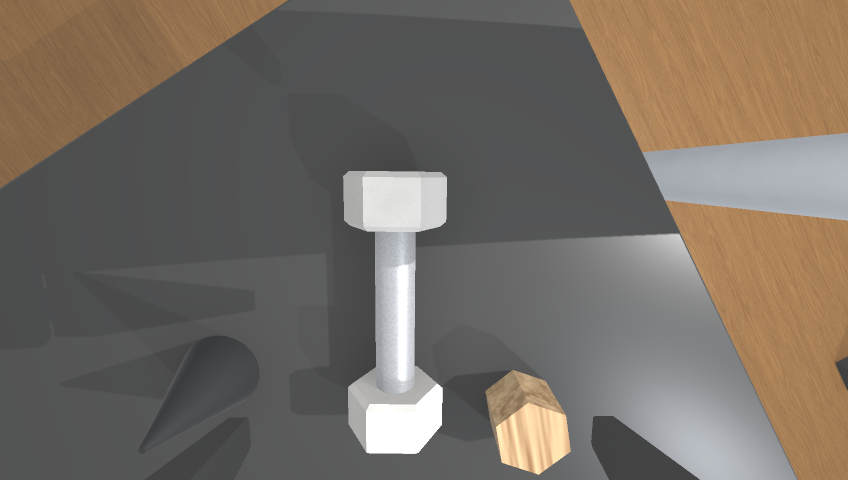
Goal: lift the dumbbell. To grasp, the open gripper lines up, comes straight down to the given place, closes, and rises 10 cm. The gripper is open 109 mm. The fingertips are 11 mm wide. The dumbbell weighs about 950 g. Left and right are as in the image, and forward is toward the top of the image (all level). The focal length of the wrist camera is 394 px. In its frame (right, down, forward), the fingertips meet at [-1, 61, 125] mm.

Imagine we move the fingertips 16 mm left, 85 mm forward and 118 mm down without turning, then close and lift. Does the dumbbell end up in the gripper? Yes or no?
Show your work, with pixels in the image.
Open fingertips: [298, 165] and [487, 165]
Their height above the table: 24 mm
Way in: clear.
The fingers overlap it by 27 mm from their tips.
They meet a corner or a slope.
That's too steep for friction to hold.
Answer: No

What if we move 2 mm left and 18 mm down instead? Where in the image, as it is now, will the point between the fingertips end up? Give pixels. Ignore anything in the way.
[415, 397]

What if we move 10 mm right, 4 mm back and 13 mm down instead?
[449, 417]

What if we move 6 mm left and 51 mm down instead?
[408, 356]
